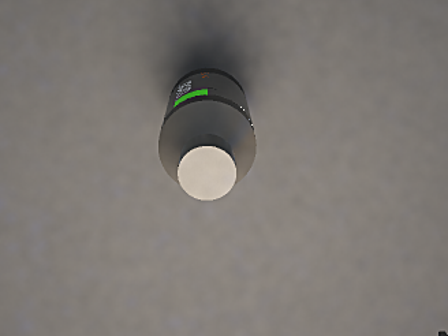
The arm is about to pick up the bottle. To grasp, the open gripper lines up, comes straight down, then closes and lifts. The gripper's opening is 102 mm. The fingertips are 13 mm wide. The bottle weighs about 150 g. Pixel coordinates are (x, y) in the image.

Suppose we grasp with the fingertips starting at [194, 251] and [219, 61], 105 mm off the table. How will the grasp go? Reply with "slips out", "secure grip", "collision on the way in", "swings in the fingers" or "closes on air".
secure grip
